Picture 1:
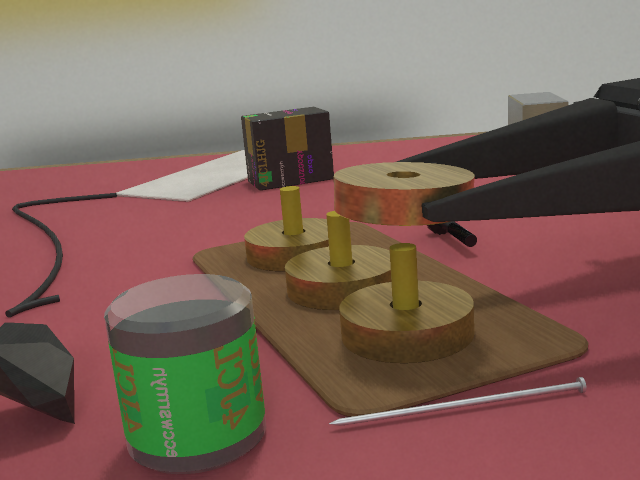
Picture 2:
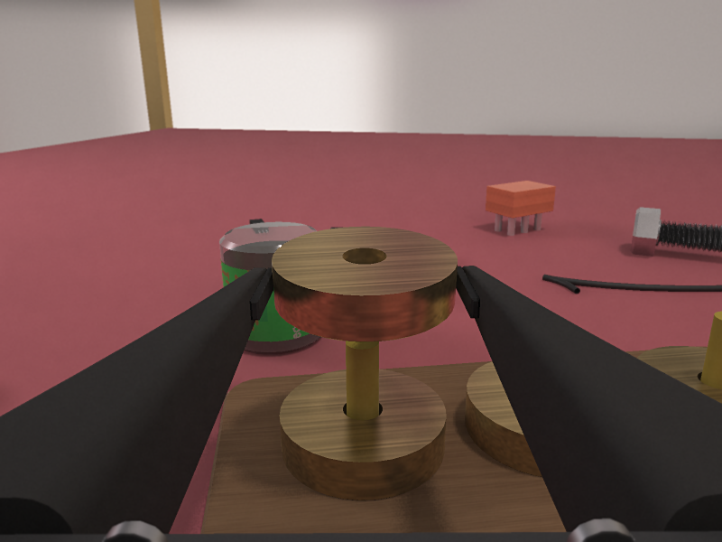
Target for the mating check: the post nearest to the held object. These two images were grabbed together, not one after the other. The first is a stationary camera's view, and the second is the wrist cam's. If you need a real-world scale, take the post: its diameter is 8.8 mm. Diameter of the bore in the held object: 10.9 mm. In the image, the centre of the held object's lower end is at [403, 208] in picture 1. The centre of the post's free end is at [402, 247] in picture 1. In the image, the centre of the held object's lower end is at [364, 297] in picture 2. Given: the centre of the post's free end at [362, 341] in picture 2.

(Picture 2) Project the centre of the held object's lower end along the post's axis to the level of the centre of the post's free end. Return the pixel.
[364, 343]

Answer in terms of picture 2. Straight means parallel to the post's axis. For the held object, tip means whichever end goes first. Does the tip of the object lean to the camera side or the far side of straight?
It leans to the far side, by 4°.

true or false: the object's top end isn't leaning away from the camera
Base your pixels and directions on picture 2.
true

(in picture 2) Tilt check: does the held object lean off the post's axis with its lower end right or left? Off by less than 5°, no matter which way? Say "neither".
neither

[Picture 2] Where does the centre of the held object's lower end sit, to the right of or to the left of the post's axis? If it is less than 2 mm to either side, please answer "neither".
neither

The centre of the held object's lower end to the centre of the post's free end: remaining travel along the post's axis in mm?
13 mm

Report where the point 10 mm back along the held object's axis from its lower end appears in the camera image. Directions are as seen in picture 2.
[364, 260]

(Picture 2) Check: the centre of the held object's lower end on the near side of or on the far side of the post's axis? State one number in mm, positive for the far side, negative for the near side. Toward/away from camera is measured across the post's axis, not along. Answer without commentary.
-1

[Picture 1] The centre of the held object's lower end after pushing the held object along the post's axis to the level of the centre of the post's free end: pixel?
[405, 245]

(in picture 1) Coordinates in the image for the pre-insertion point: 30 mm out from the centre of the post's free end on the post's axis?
[398, 157]

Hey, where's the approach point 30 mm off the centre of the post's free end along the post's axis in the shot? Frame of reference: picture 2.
[361, 230]

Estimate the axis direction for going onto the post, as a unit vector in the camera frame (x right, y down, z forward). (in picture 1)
[0.08, 0.95, 0.30]

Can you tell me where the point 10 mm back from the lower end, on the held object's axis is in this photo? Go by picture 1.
[403, 178]
